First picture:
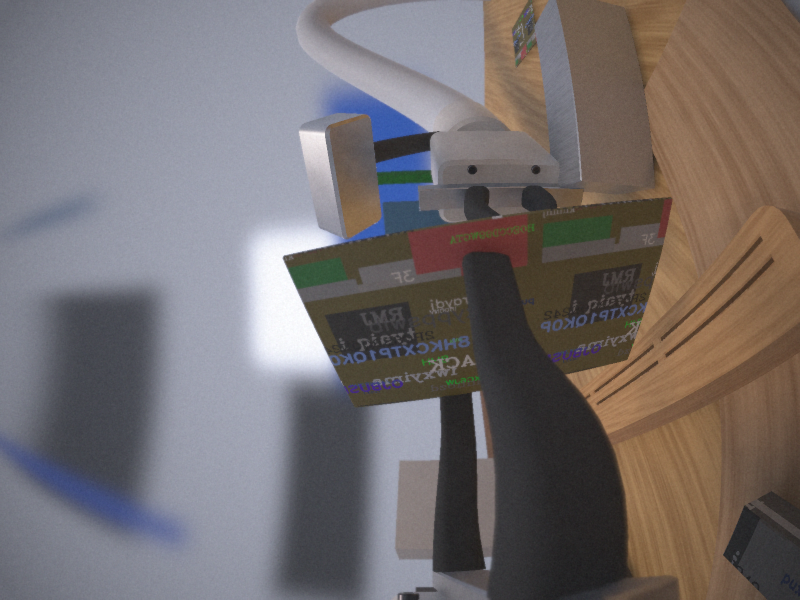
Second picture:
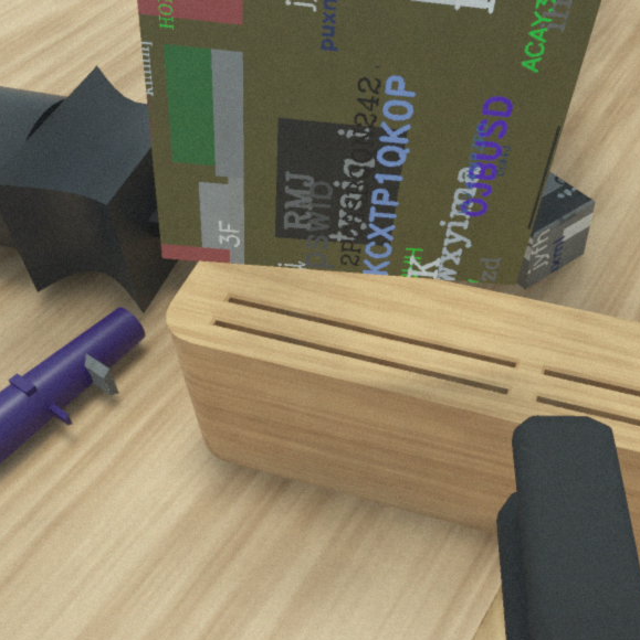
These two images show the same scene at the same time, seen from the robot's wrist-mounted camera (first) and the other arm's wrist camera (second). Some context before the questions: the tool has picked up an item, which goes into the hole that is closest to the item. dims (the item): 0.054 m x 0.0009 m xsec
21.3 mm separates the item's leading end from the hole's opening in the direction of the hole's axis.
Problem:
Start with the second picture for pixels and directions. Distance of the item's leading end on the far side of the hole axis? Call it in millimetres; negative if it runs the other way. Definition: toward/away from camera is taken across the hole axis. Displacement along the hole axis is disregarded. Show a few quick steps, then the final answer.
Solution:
The second picture: tip at [342, 271], hole at [355, 353]
The first picture: tip at [650, 291], hole at [704, 298]
Let g be the gap along the axis, d the offset away from the second picture's camera, and s the offset to the right in the second picture
s ≈ -1.2 mm
In the second picture it looks 12.8 mm out along the axis: 0.67 g + 0.75 d = 12.8
In the first picture it looks 15.5 mm out along the axis: 0.7 g - 0.57 d + 0.43 s = 15.5
Solving: g = 21.3 mm, d = -2.0 mm
=> -2.0

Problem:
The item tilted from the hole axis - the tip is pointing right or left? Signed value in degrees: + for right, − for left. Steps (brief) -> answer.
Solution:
Tip at [342, 271]
30 mm back along its center line: [361, 87]
If it were straight, that would be at [329, 93]
The difference has a component of 32.4 px right
At about 7.93 px/mm, that's 32.4 / 7.93 = 4.1 mm
Its rear end leans asin(4.1 / 30) = 8° that way, so its tip points left
=> -8

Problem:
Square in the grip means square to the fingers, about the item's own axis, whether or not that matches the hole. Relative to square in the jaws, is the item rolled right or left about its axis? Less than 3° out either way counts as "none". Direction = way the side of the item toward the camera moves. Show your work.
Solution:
Across its tip, its midline runs from [172, 257] to [506, 283]
Square in the fingers, that would run from [179, 239] to [507, 302]
So it's rolled about 10° right
=> right

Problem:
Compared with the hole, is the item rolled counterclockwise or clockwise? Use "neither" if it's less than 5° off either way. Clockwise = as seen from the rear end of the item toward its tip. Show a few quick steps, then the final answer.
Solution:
Across its tip, its midline runs from [172, 257] to [506, 283]
Matched to the hole, that would run from [189, 224] to [503, 319]
So it's rolled about 19° counterclockwise
=> counterclockwise

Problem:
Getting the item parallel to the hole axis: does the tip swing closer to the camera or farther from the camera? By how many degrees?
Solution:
farther, 3°

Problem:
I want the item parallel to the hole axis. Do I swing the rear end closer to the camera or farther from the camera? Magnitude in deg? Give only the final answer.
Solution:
closer, 3°
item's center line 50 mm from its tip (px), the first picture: [469, 324]
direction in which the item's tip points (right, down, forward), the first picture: [0.98, -0.16, -0.11]
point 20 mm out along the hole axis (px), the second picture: [350, 268]
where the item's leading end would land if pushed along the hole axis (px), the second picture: [349, 362]
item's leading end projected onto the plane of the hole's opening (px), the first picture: [703, 291]

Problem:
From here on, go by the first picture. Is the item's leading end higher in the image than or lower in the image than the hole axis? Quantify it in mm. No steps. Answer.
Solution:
higher, 2.0 mm
